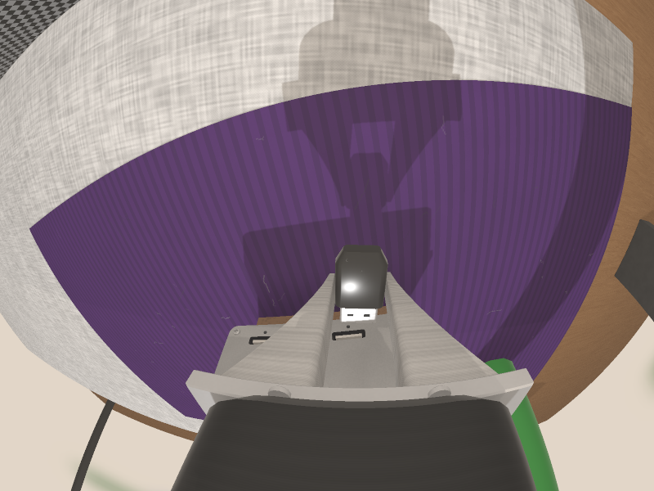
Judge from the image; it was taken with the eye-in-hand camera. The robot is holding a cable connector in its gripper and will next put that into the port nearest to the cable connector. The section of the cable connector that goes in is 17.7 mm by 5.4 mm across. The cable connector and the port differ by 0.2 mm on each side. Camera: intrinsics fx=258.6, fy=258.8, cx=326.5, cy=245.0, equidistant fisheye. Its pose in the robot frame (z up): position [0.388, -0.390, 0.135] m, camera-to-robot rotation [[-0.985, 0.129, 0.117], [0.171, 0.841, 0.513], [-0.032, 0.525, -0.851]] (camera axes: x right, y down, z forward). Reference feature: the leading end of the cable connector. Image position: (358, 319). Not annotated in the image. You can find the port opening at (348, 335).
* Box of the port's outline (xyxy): [331, 329, 365, 340]
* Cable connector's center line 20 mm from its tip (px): (360, 286)
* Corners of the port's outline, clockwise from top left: (331, 332), (365, 329), (365, 337), (331, 340)
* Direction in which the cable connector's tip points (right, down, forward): [0.02, 0.90, 0.44]
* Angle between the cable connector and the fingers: 86°
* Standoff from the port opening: 14.6 mm
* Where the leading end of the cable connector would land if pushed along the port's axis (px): (360, 337)
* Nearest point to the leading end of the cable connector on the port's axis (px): (345, 317)
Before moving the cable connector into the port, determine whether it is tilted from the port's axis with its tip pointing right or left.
Left
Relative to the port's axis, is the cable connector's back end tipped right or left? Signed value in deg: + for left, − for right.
-9
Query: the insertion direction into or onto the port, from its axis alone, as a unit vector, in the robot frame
[0.00, 1.00, 0.00]
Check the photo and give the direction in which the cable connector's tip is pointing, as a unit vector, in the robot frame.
[0.15, 0.98, 0.10]
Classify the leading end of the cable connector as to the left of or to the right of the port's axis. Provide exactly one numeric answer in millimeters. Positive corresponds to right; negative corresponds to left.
6.1
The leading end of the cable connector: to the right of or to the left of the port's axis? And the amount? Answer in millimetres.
Right, 6.1 mm
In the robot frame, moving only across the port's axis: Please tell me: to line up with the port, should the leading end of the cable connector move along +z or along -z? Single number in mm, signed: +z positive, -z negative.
-2.4
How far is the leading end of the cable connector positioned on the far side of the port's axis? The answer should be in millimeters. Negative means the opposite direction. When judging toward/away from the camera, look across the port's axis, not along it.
-2.9
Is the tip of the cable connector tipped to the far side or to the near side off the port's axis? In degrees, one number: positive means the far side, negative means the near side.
-5
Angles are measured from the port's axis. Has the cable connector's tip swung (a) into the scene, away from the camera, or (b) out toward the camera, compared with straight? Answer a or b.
b
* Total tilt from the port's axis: 10°
